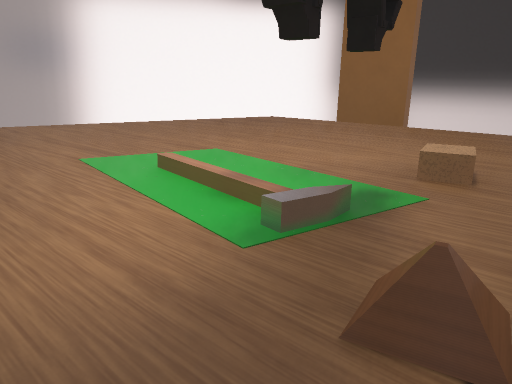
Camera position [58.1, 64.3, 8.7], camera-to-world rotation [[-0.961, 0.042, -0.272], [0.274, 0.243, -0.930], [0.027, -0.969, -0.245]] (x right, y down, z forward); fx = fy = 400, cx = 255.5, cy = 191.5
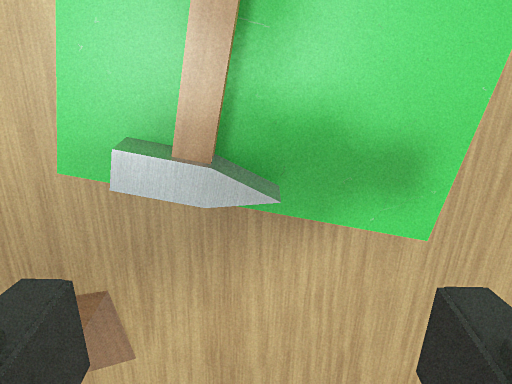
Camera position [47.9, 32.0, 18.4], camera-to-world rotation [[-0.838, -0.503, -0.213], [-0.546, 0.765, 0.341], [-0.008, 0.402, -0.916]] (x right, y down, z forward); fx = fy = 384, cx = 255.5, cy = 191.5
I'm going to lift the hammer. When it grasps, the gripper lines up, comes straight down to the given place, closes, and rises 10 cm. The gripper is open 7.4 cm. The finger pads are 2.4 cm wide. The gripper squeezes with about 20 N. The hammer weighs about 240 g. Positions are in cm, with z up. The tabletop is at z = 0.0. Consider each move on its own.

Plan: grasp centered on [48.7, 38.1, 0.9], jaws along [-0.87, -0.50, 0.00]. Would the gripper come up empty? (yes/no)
no

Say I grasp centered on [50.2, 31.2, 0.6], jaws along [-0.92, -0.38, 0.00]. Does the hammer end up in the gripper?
Yes.

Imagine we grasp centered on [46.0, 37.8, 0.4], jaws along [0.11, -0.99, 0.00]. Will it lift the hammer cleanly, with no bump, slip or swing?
Yes

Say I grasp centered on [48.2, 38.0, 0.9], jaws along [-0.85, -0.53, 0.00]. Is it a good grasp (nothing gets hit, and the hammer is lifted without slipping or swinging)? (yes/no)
yes

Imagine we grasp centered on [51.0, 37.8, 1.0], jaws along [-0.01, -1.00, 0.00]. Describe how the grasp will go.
A finger hits the hammer on the way in.

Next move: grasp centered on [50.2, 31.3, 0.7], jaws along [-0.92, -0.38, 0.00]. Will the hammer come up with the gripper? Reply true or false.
true

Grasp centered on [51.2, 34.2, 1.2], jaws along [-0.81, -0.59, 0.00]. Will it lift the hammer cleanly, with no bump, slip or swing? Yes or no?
Yes
